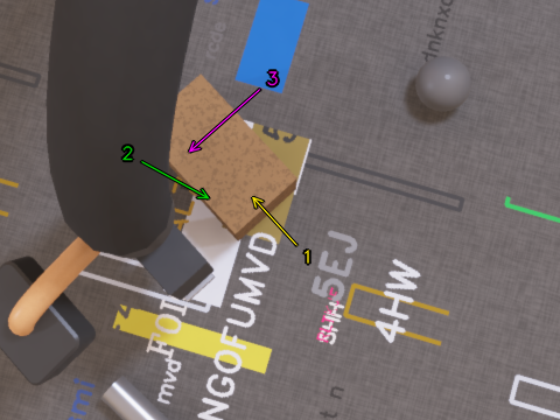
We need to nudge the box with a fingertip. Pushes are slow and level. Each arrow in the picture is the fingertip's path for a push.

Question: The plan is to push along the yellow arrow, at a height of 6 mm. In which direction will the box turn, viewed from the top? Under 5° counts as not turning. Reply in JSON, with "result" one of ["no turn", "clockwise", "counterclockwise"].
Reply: {"result": "no turn"}
